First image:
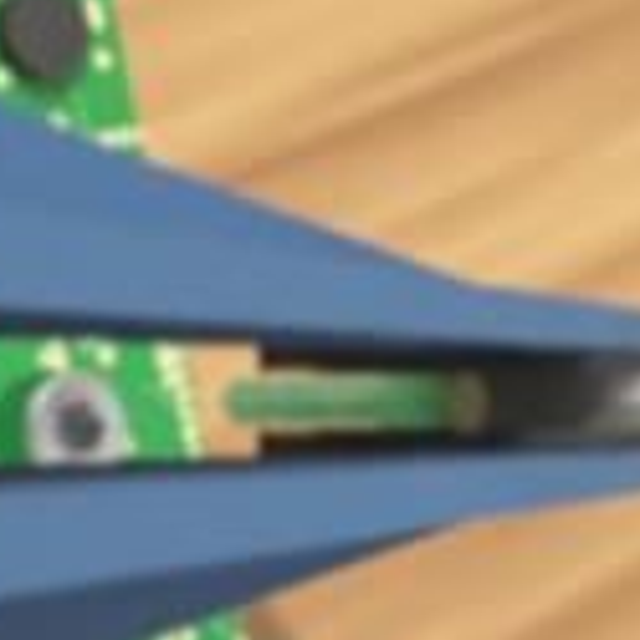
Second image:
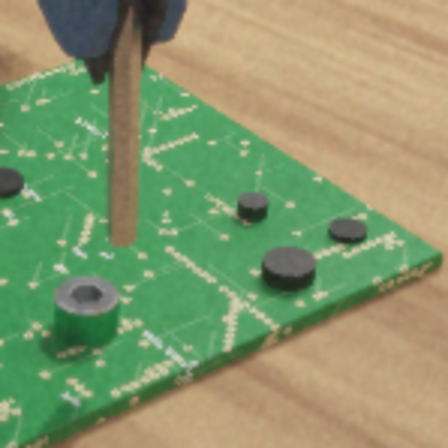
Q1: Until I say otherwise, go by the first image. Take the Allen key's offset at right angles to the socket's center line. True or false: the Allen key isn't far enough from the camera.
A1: False
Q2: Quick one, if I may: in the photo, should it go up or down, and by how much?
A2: Down, 1.8 mm
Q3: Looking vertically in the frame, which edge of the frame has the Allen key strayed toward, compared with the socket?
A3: The top edge
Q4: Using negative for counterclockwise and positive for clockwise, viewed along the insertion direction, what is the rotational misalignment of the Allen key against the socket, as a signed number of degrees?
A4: +13°
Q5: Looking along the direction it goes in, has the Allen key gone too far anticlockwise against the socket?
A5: No
